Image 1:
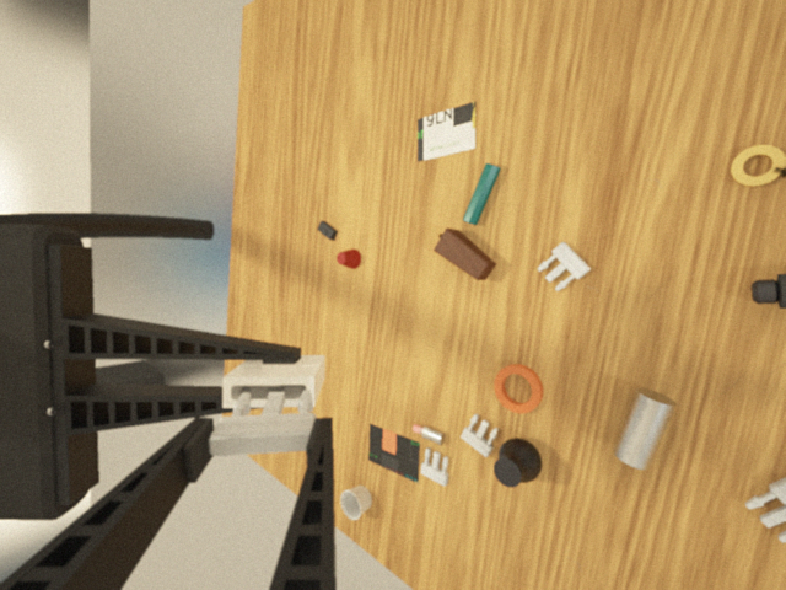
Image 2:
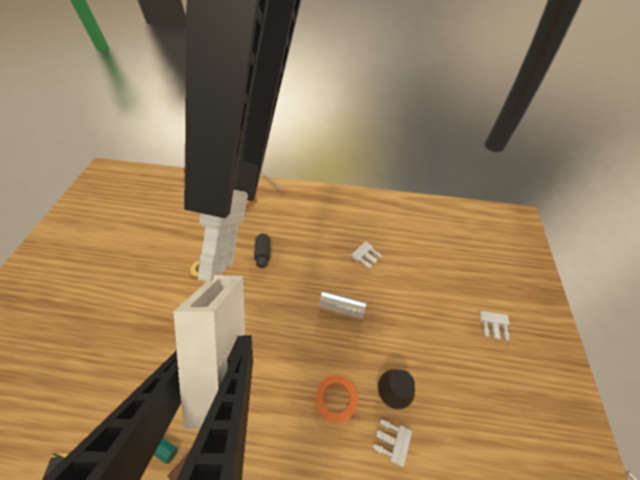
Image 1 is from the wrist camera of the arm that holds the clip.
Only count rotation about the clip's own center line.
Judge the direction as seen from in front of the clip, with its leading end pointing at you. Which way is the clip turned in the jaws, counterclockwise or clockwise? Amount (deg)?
counterclockwise, 1°
